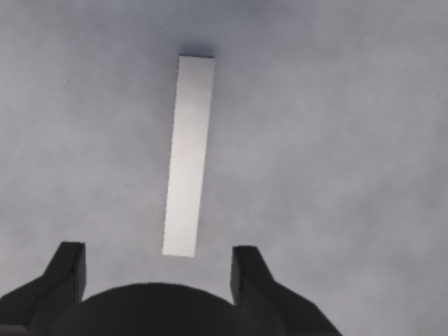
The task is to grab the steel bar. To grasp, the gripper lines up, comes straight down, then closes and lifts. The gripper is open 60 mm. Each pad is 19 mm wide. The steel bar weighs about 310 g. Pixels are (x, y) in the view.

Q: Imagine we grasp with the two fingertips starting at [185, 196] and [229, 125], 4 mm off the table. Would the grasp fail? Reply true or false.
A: true
